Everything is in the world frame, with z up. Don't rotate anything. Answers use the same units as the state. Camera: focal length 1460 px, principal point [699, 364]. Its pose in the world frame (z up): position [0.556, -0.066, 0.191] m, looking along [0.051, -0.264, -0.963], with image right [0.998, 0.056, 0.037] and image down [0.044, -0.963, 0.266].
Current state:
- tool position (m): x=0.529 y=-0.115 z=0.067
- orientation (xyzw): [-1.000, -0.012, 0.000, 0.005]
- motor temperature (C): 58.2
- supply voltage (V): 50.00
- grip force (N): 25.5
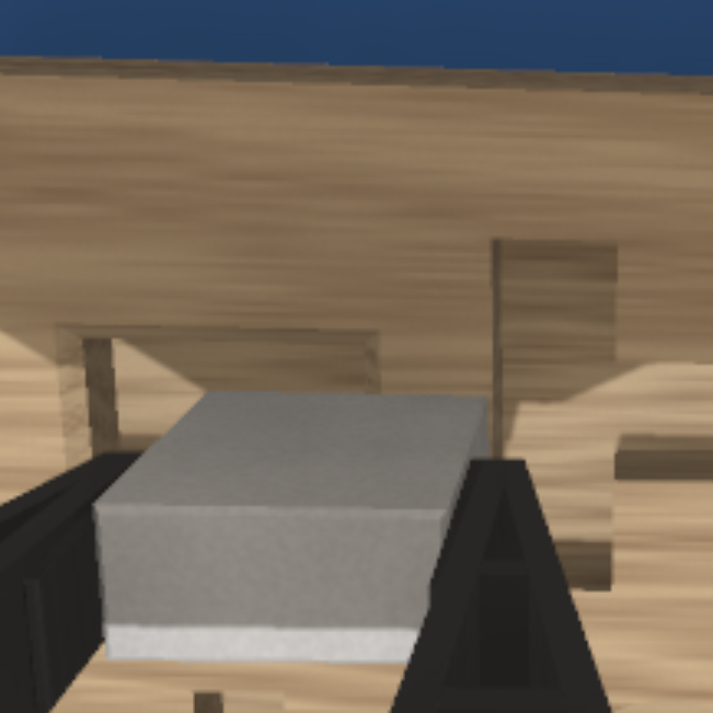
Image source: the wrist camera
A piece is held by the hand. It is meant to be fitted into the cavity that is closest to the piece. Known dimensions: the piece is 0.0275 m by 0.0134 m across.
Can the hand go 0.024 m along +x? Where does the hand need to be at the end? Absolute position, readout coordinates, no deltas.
x=0.553 y=-0.115 z=0.067
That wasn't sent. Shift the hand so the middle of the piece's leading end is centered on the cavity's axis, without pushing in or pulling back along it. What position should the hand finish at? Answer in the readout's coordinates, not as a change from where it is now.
x=0.514 y=-0.113 z=0.067
